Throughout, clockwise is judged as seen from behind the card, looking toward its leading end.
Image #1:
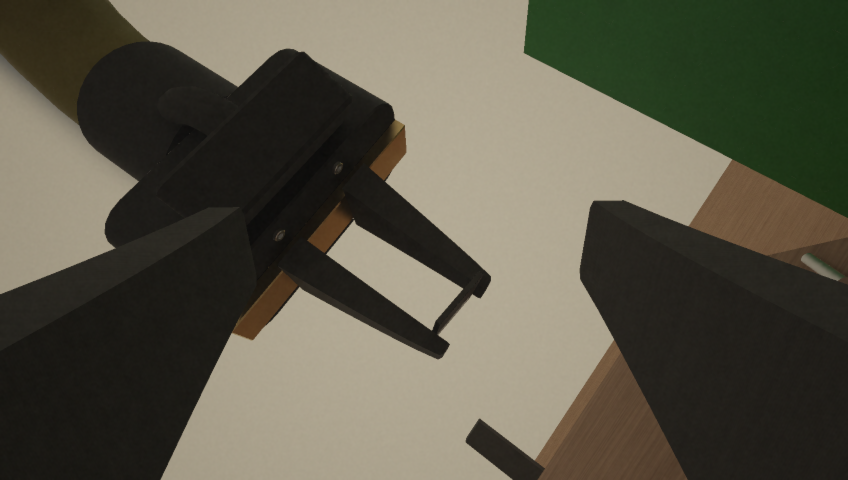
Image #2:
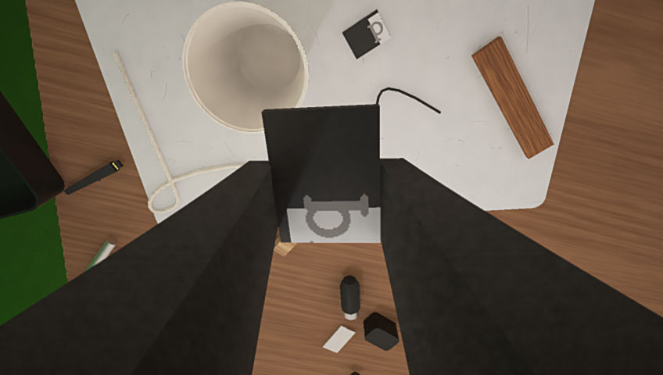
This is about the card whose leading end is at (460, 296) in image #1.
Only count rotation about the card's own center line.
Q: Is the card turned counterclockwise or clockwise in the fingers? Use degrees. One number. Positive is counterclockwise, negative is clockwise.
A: 6
